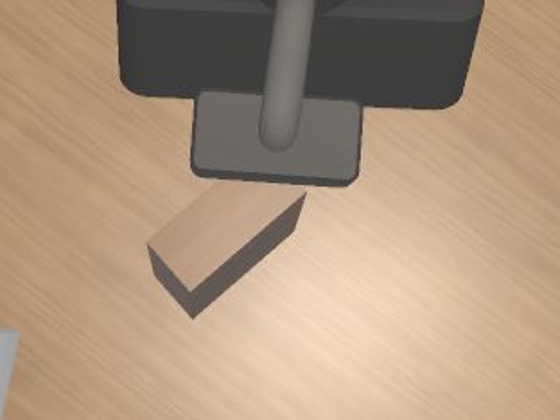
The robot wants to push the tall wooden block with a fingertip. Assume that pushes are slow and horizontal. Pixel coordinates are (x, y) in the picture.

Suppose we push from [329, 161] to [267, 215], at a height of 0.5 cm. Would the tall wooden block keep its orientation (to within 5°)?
Yes
